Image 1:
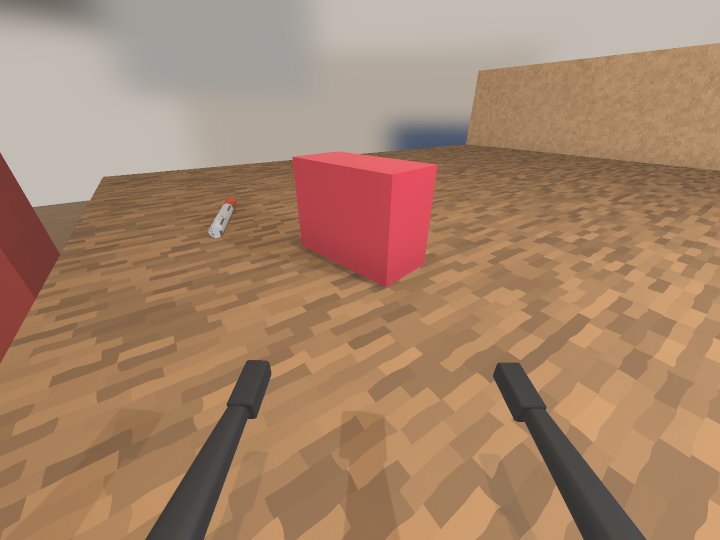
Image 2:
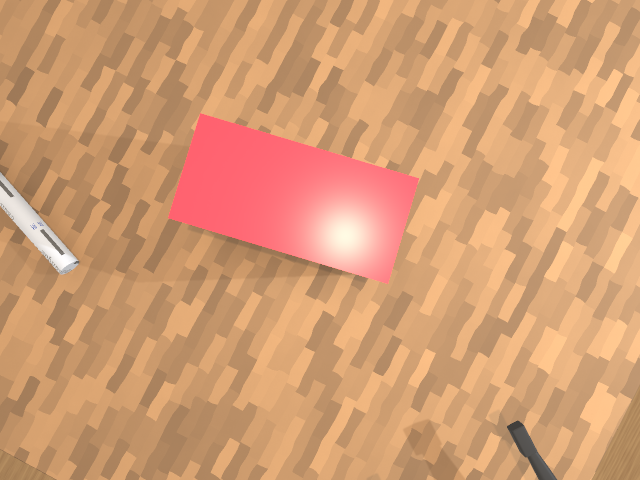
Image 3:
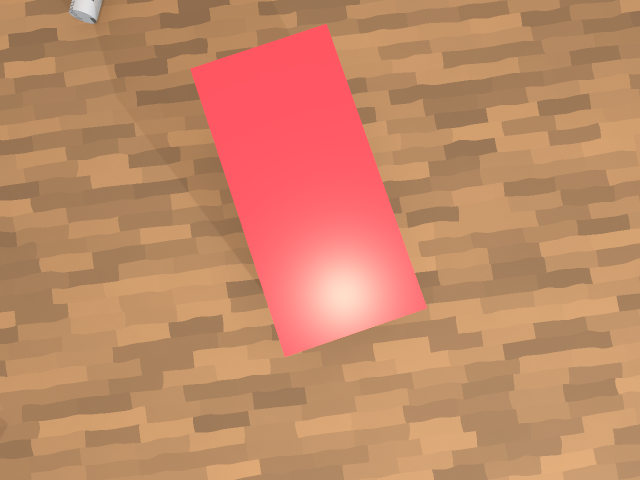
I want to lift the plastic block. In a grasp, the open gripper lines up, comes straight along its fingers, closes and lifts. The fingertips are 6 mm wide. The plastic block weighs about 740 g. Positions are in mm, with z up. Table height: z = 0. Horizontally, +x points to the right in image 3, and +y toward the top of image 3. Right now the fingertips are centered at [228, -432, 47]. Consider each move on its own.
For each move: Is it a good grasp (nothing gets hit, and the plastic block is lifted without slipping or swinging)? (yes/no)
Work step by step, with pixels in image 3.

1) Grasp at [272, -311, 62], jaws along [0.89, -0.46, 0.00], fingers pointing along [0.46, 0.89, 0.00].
Open fingertips: [147, 285] and [317, 375]
Their height above the table: 62 mm
Way in: clear.
Between the pads: nothing. They close 6 mm short of it.
Answer: no

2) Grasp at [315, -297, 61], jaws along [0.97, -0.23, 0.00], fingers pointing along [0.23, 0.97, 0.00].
Open fingertips: [227, 277] and [413, 322]
Their height above the table: 61 mm
Way in: clear.
The fingers overlap it by 26 mm from their tips.
They meet a corner or a slope.
That's too steep for friction to hold.
Answer: no
